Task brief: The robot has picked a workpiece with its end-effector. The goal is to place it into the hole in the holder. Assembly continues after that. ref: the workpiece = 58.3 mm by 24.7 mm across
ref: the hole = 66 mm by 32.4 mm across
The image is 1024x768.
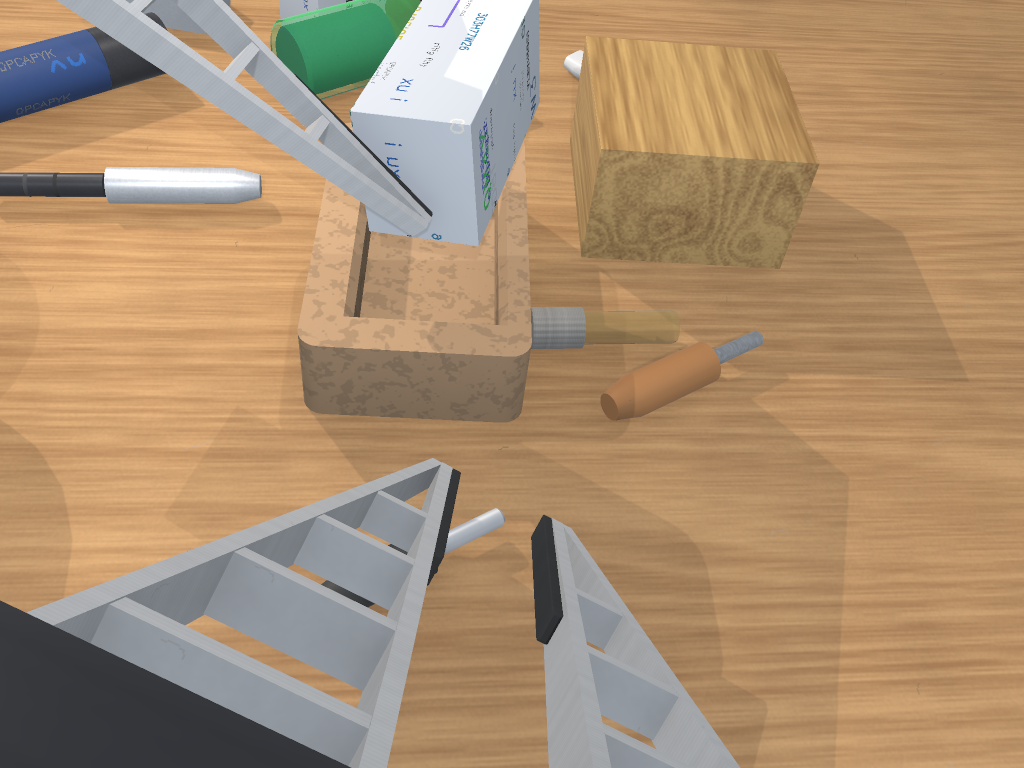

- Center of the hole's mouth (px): [432, 221]
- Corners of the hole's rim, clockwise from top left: [376, 140], [498, 148], [499, 318], [353, 310]
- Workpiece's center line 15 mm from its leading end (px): [456, 105]
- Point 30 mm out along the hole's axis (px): [437, 115]
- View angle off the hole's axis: 52 degrees
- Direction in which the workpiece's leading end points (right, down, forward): [0.03, 0.68, 0.73]
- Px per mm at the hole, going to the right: 4.1

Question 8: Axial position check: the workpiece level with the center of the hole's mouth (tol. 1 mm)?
No
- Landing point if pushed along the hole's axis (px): [457, 217]

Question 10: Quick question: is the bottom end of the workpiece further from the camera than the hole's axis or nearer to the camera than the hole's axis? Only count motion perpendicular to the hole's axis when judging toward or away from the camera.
Further

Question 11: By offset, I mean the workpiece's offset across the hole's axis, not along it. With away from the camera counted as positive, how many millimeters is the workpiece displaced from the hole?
2 mm

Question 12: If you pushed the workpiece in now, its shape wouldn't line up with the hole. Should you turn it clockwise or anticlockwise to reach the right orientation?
Turn it anticlockwise.

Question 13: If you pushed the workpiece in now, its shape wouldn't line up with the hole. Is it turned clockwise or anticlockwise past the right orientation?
It's turned clockwise past it.

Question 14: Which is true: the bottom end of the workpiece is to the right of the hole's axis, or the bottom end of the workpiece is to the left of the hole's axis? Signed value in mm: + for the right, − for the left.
6

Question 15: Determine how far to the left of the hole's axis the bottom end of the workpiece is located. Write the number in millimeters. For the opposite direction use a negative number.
-6

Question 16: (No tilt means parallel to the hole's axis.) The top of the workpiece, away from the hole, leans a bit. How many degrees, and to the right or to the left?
7° to the left

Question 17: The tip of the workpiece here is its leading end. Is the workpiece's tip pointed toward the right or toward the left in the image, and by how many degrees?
Toward the right, 7°
